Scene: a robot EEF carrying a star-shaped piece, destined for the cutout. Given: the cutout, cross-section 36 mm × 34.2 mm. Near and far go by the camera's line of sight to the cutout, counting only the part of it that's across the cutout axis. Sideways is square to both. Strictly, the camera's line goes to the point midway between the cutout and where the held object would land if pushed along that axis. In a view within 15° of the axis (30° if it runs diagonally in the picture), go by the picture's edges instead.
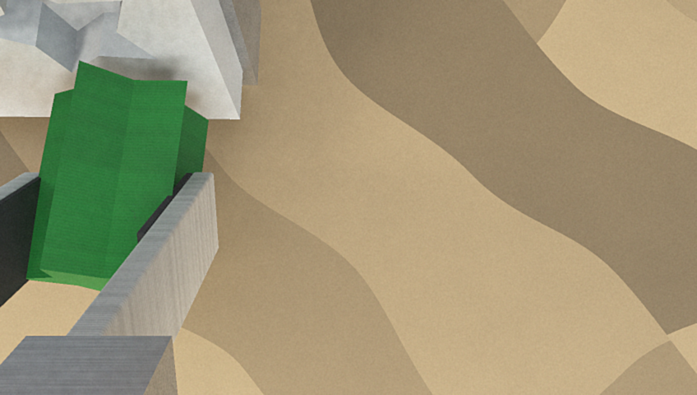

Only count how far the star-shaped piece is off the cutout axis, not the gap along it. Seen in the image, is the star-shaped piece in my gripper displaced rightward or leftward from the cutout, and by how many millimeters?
Rightward, 15 mm
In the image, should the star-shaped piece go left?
Yes
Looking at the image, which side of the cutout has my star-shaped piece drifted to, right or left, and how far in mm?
Right, 15 mm
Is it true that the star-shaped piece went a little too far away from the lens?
Yes
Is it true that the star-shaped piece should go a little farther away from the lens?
No
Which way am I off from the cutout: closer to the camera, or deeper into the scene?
Deeper into the scene.
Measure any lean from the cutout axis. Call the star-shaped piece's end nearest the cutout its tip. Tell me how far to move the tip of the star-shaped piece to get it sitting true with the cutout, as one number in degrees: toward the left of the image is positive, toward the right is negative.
3°
